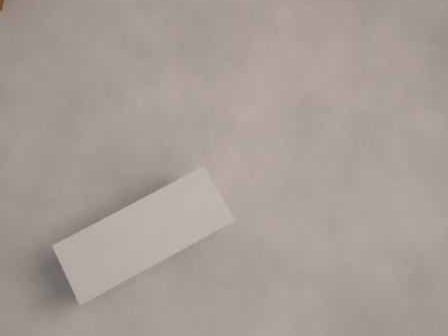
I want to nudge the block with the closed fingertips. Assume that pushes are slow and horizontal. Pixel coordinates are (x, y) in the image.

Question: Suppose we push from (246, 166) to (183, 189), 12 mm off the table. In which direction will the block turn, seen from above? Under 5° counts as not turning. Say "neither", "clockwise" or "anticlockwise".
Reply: anticlockwise
